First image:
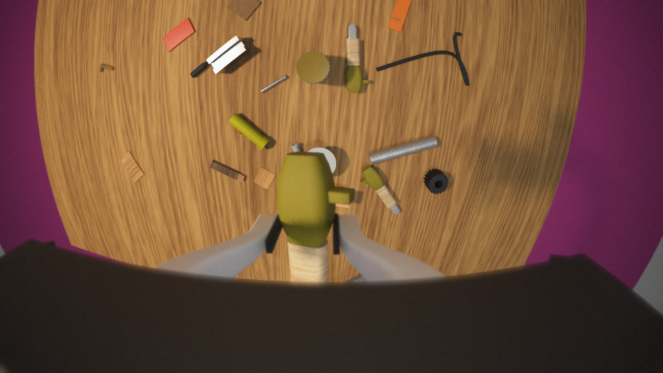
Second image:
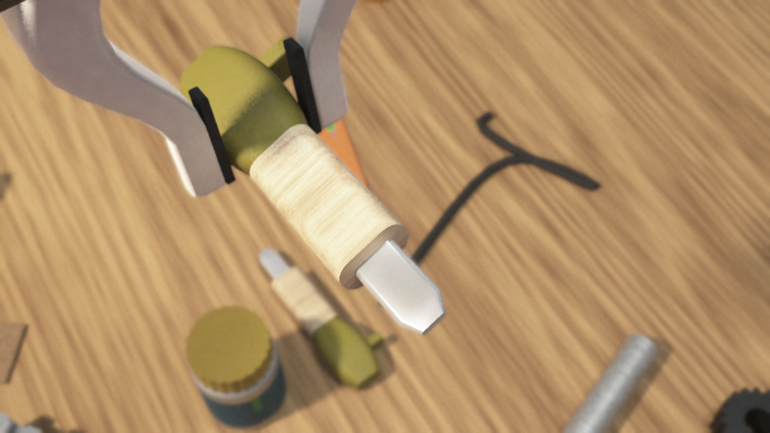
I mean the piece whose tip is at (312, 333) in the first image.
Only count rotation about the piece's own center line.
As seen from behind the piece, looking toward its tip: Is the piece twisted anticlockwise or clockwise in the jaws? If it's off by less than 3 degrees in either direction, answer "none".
Clockwise
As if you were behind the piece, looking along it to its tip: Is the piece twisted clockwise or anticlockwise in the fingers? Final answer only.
Clockwise
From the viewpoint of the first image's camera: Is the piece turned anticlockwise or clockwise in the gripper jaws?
Clockwise
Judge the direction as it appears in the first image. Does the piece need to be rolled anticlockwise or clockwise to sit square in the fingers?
Anticlockwise
